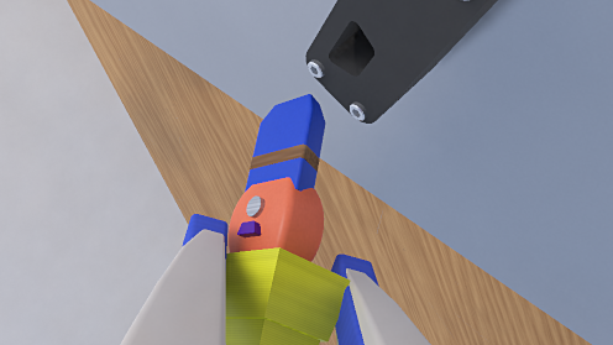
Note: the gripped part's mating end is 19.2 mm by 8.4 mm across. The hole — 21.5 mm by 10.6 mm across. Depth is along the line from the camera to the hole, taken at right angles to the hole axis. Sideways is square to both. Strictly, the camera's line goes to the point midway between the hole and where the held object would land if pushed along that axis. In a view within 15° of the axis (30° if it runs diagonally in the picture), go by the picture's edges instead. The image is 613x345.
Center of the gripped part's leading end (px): (299, 104)
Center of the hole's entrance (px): (352, 52)
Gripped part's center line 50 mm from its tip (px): (259, 306)
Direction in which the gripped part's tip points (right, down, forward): [0.21, -0.85, 0.49]
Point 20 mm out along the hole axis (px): (303, 92)
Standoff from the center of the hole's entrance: 25.2 mm
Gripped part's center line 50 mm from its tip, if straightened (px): (146, 233)
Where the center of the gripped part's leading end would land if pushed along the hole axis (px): (362, 52)
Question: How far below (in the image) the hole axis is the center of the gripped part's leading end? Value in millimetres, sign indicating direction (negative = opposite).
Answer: +1.8
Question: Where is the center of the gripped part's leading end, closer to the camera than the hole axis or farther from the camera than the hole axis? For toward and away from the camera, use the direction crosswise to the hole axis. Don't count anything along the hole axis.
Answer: Closer
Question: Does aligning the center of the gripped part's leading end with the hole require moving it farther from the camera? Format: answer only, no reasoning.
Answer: Yes
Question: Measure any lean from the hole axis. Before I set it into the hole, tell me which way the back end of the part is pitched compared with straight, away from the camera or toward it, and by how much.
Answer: Toward the camera by 4°
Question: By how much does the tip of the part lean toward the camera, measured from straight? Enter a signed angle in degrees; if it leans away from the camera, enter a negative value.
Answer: -4°
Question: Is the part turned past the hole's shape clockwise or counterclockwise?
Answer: clockwise
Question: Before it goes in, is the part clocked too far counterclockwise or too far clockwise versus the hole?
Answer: clockwise
